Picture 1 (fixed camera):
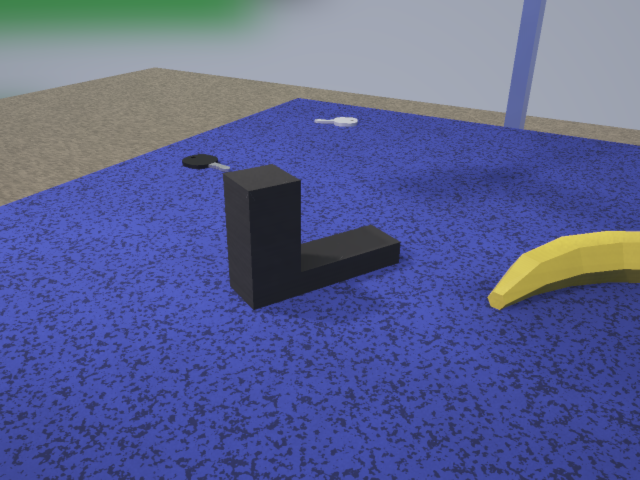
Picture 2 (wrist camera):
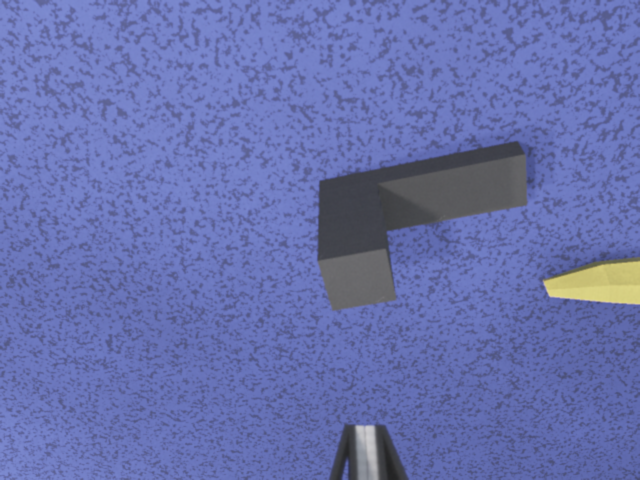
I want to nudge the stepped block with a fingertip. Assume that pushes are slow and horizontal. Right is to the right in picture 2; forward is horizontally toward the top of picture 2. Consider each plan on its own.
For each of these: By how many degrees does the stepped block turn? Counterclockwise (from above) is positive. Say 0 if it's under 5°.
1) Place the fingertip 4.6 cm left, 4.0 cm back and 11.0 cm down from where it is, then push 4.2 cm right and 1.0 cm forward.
0
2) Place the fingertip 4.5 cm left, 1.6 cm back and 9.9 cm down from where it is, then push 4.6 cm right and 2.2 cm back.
14
